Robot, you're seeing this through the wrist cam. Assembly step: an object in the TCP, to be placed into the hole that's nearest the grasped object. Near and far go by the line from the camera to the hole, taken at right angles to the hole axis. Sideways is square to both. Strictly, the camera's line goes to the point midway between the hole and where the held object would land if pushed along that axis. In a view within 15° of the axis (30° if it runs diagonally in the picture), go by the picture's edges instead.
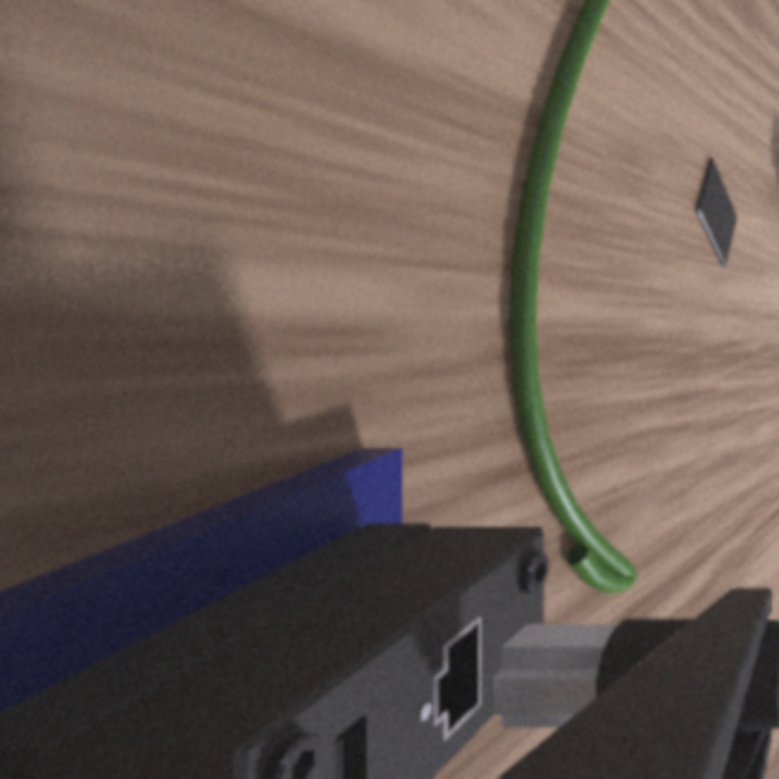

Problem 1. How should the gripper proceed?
It's lined up and straight, so slide it straight in.
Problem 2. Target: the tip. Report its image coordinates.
x=513, y=674
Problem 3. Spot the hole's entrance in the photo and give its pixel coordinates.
x=463, y=676
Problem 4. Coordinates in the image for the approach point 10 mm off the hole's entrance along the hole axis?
x=531, y=676
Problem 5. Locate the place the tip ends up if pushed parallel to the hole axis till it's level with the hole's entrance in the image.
x=463, y=674
